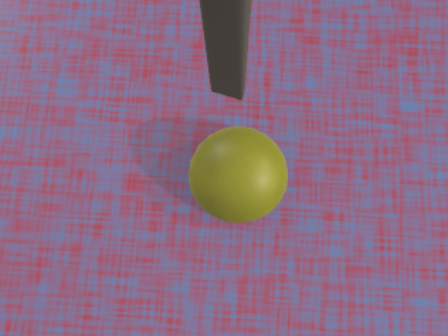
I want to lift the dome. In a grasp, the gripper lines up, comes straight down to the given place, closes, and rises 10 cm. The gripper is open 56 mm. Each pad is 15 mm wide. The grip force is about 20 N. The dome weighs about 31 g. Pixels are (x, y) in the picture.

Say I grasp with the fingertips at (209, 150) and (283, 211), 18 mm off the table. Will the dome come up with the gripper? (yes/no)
no
